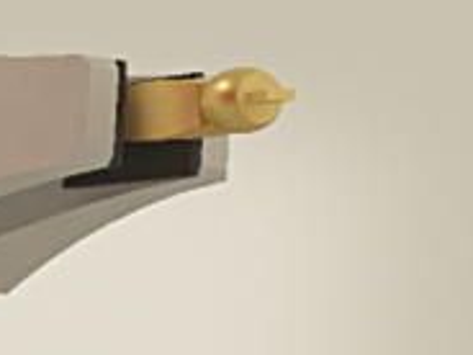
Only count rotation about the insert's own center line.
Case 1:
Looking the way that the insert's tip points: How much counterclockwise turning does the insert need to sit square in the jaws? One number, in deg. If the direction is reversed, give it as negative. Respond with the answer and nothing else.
9
